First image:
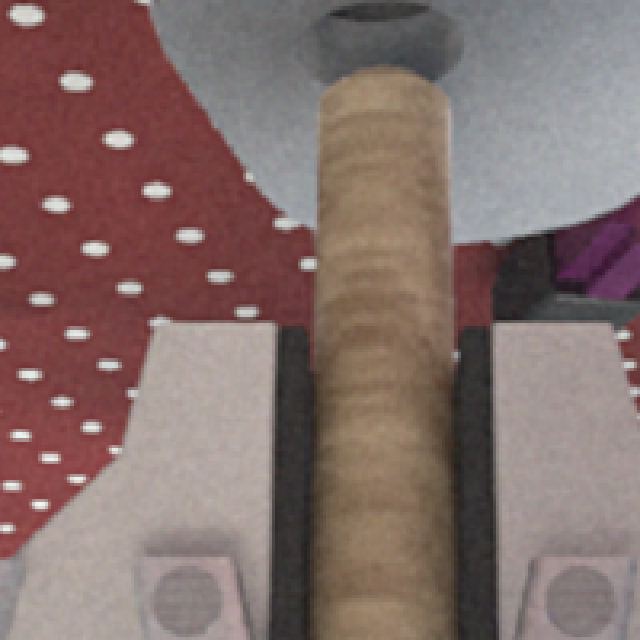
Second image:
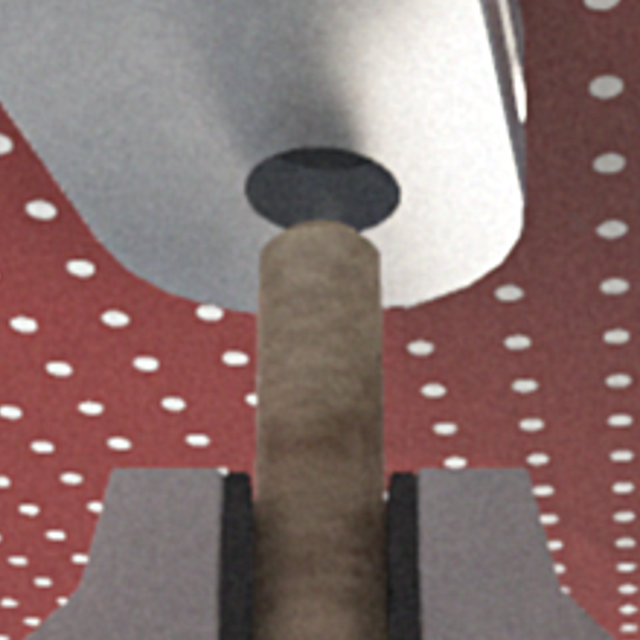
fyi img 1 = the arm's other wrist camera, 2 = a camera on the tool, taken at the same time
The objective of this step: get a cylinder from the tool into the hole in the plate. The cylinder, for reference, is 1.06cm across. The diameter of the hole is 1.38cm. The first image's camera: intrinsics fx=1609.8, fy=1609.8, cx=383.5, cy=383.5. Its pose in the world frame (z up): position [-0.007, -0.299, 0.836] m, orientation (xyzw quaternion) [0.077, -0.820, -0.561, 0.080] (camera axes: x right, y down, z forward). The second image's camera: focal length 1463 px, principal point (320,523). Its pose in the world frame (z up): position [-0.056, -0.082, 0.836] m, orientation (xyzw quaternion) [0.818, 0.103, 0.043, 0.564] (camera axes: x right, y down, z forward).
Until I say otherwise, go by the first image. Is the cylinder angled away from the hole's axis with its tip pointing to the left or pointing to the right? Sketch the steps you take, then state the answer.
Tip at (383,90)
30 mm back along its center line: (383,444)
If it were straight, that would be at (402,444)
The difference has a component of 18.4 px to the left
At about 13.58 px/mm, that's 18.4 / 13.58 = 1.4 mm
Its tail end leans asin(1.4 / 30) = 3° that way, so its tip points to the right
=> Right
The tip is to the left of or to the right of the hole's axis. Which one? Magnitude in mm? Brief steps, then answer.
Tip at (383,90), hole at (380,49)
Gap along the axis ≈ 4.4 mm
Pushed straight in, it lands at (381,43)
Its miss has a component of 1.2 px to the right
Scale that way ≈ 12.26 px/mm
Offset = 1.2 / 12.26 = 0.1 mm
=> Right, 0.1 mm
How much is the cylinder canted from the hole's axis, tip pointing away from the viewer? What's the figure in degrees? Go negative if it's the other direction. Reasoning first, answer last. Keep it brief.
Tip at (383,90)
30 mm back along its center line: (383,444)
If it were straight, that would be at (402,444)
The difference has a component of 0.3 px toward the viewer
At about 4.37 px/mm, that's 0.3 / 4.37 = 0.1 mm
Its tail end leans asin(0.1 / 30) = 0° that way
=> 0
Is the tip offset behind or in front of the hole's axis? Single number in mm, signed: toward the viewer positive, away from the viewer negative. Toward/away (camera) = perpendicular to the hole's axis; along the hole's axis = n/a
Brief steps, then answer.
The first image: tip at (383,90), hole at (380,49)
The second image: tip at (320,243), hole at (323,193)
Let g be the gap along the axis, d the offset away from the first image's camera, and s the offset to the right in the first image
s ≈ 0.1 mm
In the first image it looks 3.2 mm out along the axis: 0.84 g + 0.54 d = 3.2
In the second image it looks 4.2 mm out along the axis: 0.83 g - 0.55 d + 0.03 s = 4.2
Solving: g = 4.4 mm, d = -1.0 mm
=> +1.0
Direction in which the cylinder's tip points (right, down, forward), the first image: [0.00, -0.93, 0.36]
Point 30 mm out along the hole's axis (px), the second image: (306,512)
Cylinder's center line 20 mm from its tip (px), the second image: (320,454)
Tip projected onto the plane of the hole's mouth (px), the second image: (322,199)
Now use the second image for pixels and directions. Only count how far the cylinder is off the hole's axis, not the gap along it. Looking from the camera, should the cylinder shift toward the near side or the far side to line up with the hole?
Near side
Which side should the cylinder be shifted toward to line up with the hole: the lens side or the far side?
the lens side
